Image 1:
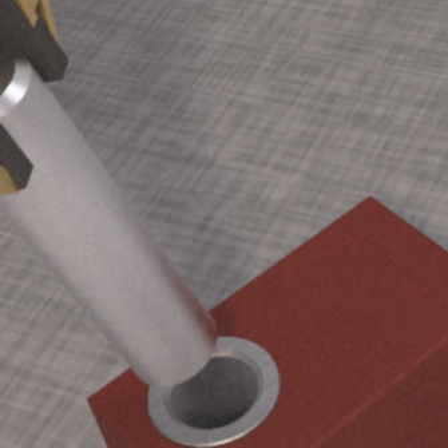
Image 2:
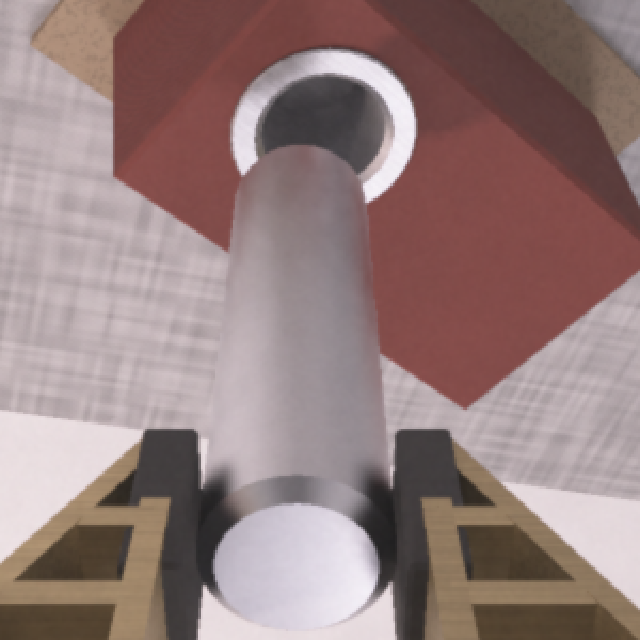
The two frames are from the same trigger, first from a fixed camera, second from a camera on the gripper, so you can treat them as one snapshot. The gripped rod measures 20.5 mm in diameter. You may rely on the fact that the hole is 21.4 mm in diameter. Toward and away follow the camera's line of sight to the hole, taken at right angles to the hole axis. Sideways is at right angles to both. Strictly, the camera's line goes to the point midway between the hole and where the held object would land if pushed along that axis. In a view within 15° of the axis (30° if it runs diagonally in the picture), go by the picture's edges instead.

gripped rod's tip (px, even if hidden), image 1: (178, 351)
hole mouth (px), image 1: (213, 388)
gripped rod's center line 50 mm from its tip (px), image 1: (75, 217)
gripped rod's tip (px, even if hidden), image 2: (300, 203)
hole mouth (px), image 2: (324, 137)
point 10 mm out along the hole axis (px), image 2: (331, 170)
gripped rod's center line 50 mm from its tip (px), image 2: (298, 366)
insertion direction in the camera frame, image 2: [-0.10, -0.73, 0.68]
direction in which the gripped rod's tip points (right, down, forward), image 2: [0.00, -0.59, 0.81]
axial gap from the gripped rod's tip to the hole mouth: 22.2 mm
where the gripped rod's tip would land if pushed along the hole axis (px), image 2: (287, 128)
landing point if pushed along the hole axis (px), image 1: (198, 410)

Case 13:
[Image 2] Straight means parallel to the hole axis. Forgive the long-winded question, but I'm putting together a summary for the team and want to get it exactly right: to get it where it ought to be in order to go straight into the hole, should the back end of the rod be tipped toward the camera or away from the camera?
Away

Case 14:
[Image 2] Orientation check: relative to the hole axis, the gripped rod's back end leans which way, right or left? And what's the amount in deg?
left, 4 degrees

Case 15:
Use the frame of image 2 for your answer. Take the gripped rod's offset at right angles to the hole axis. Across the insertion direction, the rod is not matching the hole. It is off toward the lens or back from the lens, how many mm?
Toward the lens, 3.3 mm.

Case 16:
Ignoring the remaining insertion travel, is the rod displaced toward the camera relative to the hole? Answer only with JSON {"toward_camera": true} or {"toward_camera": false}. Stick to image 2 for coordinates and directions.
{"toward_camera": true}
